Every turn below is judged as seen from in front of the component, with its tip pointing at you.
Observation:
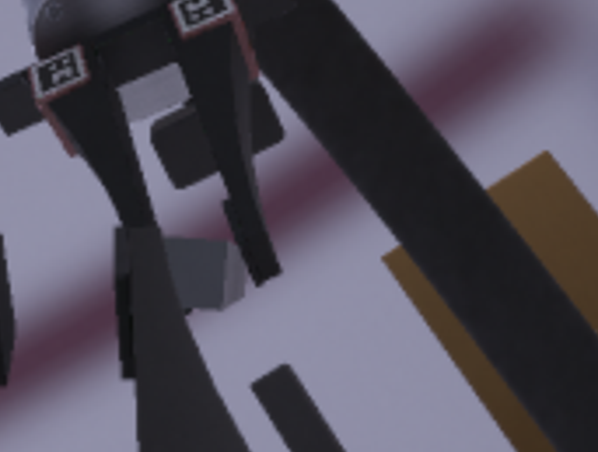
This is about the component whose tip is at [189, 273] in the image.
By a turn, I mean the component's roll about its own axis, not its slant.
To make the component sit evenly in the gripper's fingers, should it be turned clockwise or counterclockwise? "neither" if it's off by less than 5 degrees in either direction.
counterclockwise
